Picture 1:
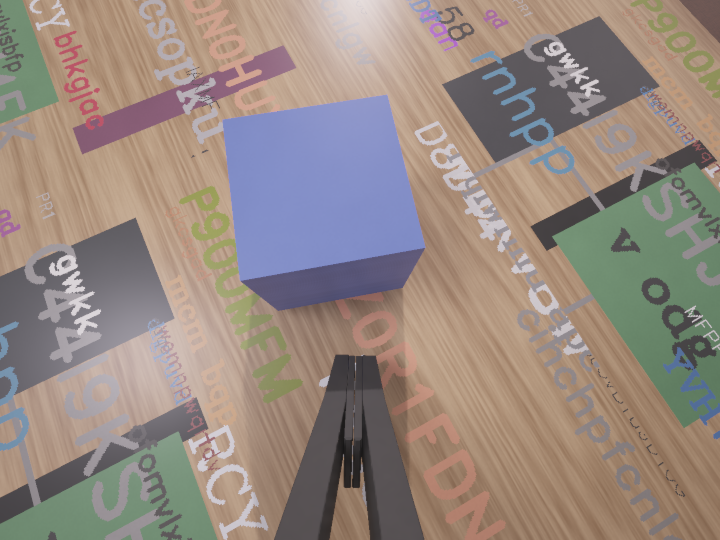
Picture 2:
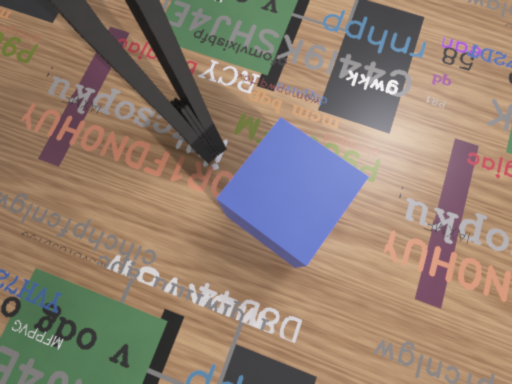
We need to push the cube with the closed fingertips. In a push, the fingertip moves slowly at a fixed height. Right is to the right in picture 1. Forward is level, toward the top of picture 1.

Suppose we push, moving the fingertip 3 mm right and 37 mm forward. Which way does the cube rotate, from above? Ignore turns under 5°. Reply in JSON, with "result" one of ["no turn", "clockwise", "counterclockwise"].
{"result": "counterclockwise"}

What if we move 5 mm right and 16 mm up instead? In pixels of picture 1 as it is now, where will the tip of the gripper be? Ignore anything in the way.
[371, 377]

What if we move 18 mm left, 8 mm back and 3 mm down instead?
[303, 401]

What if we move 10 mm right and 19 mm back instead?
[383, 435]
